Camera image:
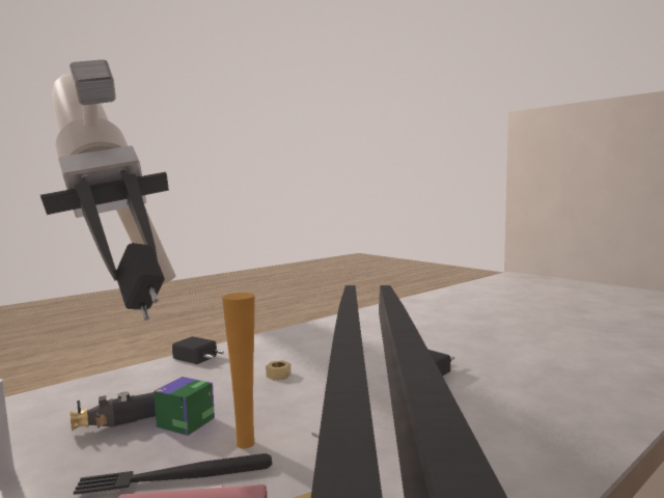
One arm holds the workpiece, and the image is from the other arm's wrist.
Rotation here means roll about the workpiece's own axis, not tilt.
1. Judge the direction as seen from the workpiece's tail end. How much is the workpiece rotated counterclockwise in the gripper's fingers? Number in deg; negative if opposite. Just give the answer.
28
